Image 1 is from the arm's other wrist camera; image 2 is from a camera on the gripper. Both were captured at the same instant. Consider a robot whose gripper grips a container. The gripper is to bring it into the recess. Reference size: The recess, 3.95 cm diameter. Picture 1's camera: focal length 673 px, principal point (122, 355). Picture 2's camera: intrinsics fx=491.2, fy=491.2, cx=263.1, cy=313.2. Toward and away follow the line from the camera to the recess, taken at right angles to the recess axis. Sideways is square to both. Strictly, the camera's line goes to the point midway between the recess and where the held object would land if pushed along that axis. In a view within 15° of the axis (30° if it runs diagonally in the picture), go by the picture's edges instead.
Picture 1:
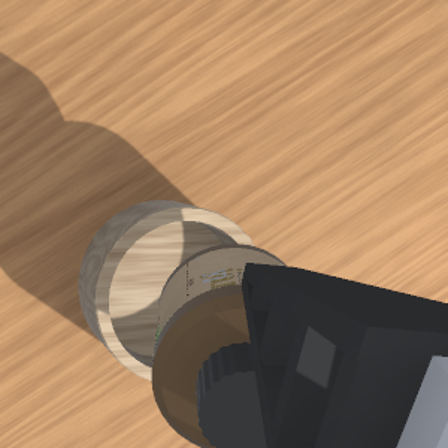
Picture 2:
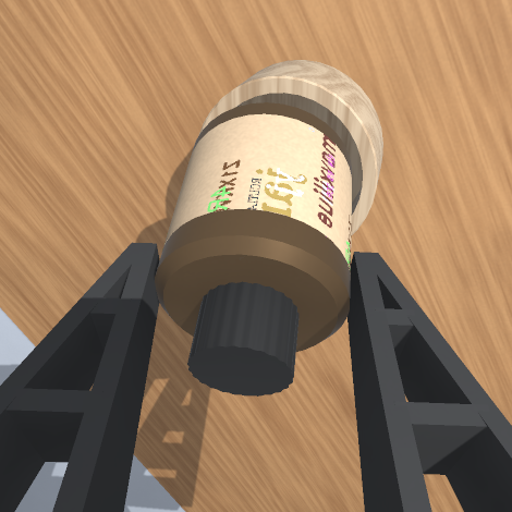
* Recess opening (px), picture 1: (183, 299)
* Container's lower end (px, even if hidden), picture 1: (229, 311)
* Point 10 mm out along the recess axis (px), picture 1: (197, 307)
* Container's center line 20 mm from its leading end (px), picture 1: (235, 345)
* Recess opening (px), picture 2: (282, 178)
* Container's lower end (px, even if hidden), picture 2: (271, 169)
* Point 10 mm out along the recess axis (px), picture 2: (272, 193)
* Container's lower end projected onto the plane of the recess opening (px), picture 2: (285, 150)
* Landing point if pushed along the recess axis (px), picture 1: (208, 299)
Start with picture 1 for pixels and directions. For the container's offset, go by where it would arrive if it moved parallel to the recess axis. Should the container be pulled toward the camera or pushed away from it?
pulled
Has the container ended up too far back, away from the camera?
Yes
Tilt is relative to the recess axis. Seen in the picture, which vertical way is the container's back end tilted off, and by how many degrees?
Down, 17°
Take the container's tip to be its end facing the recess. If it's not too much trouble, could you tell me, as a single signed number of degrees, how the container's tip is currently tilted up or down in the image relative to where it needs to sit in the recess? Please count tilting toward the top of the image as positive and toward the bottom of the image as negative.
+17°
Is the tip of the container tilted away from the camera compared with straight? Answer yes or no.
yes
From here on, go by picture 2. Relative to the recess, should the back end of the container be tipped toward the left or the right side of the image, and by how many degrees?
Toward the left side, 7 degrees
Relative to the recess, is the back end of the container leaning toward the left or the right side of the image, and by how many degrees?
Toward the right side, 7 degrees
